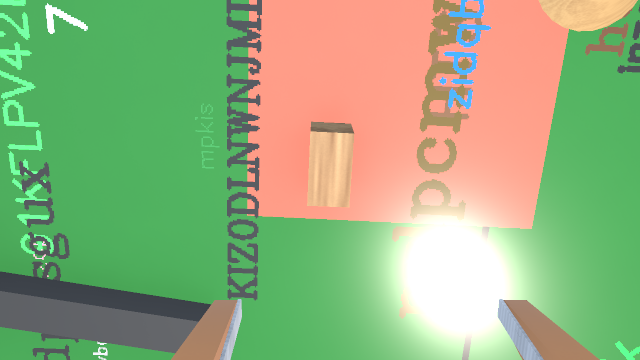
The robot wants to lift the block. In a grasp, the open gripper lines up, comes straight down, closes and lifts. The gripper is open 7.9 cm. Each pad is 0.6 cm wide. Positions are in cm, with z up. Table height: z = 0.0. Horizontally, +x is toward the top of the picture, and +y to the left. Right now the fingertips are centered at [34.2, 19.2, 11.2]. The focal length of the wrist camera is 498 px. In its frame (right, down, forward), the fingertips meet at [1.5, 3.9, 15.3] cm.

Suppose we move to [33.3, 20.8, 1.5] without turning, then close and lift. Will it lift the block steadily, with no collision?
No

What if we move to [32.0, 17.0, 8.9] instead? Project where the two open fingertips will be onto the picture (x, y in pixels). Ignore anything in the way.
[314, 328] and [531, 328]
